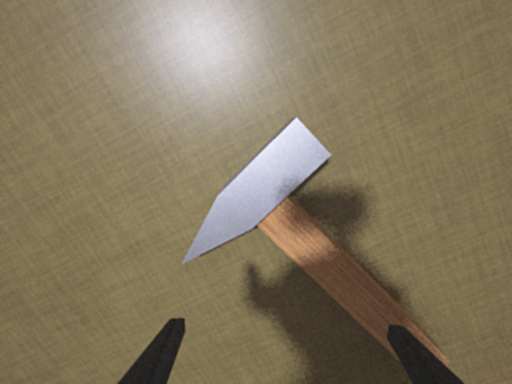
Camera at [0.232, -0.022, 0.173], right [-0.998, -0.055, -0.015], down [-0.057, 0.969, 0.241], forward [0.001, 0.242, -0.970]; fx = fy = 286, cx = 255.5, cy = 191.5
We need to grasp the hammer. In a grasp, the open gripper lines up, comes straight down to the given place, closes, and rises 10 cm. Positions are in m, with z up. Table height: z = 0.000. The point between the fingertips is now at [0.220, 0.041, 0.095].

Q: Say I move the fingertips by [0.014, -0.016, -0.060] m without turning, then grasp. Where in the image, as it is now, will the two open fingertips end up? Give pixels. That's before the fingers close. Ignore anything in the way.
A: [188, 213] and [313, 217]

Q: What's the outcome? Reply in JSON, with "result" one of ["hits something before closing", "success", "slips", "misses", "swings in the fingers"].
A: {"result": "misses"}

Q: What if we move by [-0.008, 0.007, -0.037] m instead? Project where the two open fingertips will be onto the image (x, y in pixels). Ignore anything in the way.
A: [224, 283] and [367, 287]

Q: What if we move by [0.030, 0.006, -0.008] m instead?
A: [106, 318] and [288, 324]

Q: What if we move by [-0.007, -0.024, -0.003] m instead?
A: [210, 251] and [418, 257]

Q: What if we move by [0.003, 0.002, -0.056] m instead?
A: [207, 250] and [333, 254]

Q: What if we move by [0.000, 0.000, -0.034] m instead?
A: [205, 270] and [353, 274]

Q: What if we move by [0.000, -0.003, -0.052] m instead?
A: [212, 245] and [342, 249]

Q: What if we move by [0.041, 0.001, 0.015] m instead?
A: [19, 355] and [256, 363]
